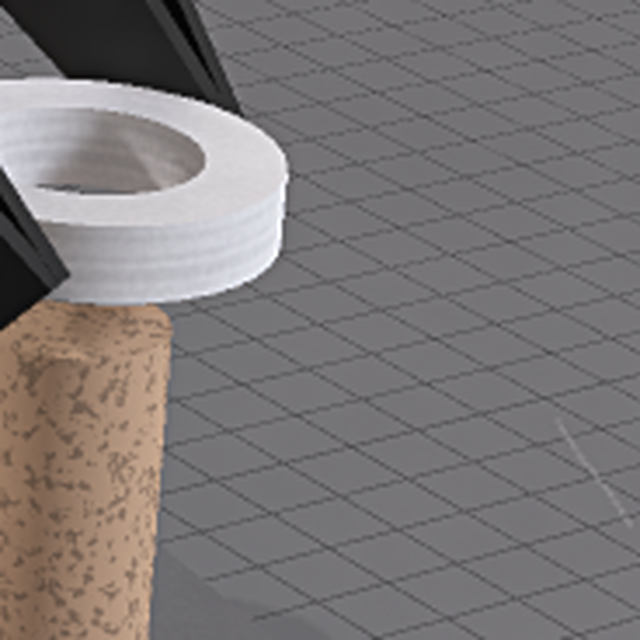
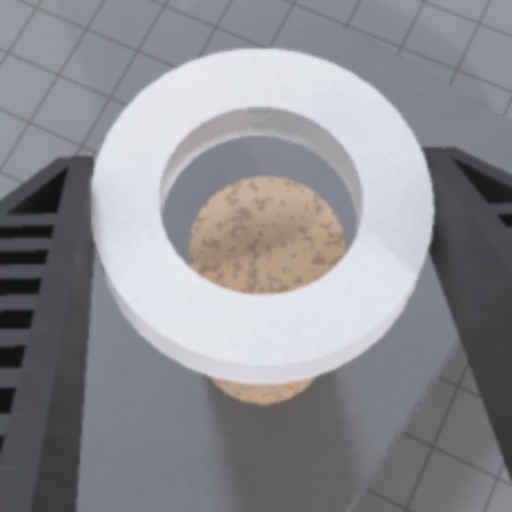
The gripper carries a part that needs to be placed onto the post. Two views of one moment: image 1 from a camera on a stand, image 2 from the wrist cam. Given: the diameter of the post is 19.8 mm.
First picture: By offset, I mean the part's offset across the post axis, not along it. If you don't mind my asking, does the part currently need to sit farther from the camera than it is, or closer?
closer
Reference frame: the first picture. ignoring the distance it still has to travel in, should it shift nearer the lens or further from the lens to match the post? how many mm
nearer the lens, 1.2 mm
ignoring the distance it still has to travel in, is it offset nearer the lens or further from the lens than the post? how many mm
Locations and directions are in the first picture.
further from the lens, 1.2 mm
